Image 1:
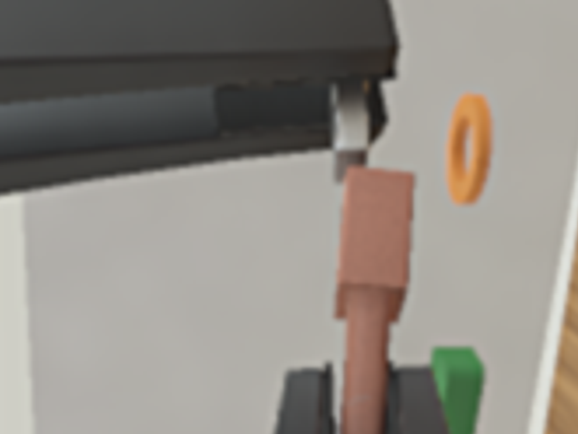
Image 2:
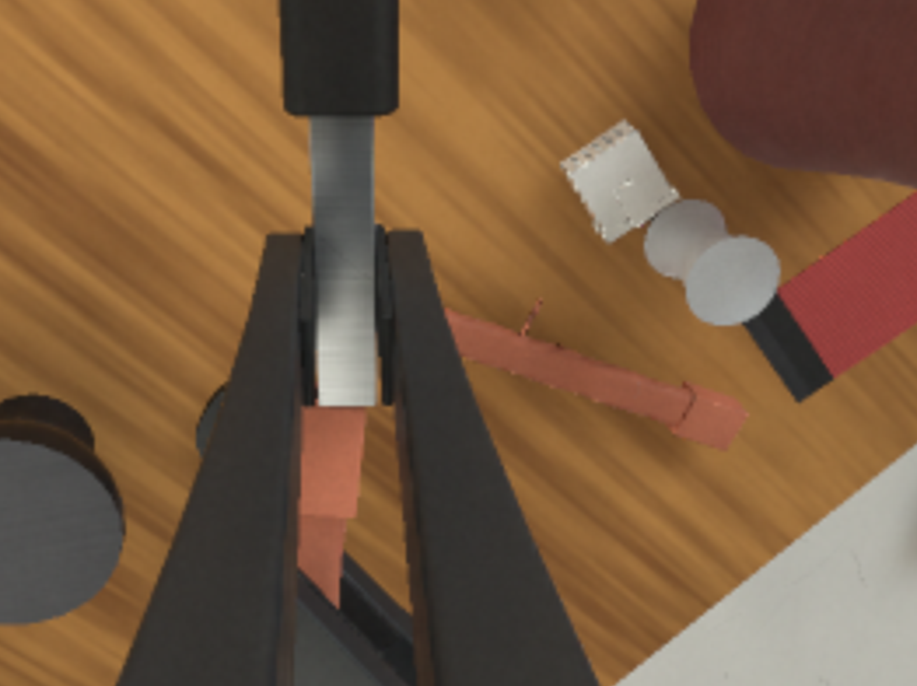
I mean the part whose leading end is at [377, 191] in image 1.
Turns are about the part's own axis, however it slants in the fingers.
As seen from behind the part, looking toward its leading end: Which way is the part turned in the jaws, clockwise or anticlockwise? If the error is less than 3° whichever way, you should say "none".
clockwise

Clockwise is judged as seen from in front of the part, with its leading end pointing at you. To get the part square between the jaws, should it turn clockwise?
yes
